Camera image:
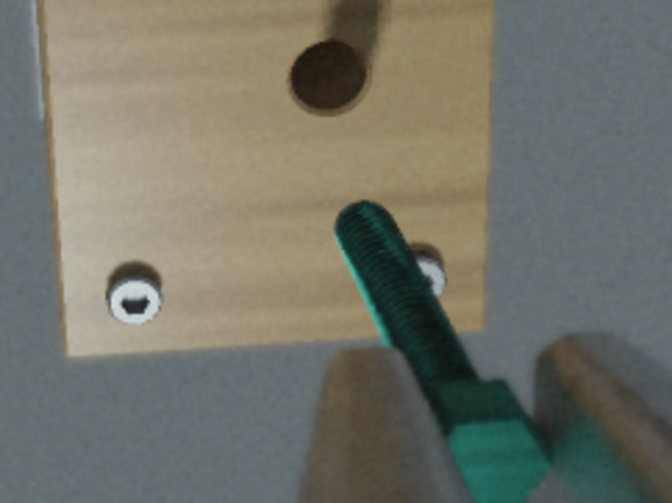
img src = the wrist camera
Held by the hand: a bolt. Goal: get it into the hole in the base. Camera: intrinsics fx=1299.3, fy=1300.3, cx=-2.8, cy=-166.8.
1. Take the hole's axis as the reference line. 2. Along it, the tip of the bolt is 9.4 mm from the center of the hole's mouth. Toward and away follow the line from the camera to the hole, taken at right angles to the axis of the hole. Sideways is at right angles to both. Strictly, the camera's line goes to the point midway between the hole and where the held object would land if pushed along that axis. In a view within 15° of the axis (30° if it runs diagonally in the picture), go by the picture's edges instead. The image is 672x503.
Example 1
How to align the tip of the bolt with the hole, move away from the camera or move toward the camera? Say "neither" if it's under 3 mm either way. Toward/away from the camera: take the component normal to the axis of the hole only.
toward

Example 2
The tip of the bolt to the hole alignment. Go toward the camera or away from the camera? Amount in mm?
5 mm toward
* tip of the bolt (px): (362, 225)
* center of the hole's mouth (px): (329, 77)
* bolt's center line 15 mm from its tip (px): (441, 379)
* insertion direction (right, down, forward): [-0.01, -0.26, 0.96]
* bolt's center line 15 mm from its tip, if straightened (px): (439, 379)
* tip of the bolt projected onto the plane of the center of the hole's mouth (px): (326, 153)
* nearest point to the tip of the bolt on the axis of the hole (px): (366, 142)
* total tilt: 0 deg
